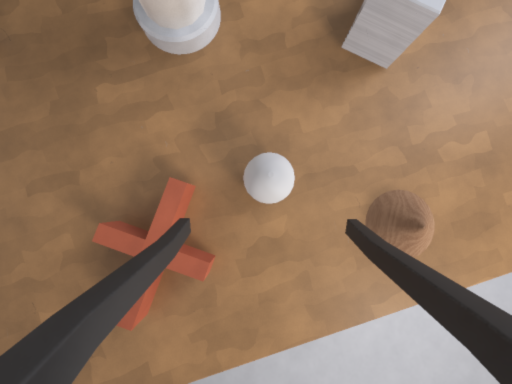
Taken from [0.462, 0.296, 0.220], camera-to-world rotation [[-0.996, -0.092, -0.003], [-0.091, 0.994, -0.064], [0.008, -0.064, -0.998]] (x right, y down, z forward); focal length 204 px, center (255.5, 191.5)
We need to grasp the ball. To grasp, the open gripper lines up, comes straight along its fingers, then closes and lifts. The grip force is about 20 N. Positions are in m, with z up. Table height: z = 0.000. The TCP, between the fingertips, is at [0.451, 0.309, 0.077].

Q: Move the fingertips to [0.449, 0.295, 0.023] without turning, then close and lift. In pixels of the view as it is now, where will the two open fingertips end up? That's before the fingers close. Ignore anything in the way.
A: [211, 204] and [323, 205]

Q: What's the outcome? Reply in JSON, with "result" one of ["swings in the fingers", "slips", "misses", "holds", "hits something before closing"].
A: {"result": "slips"}
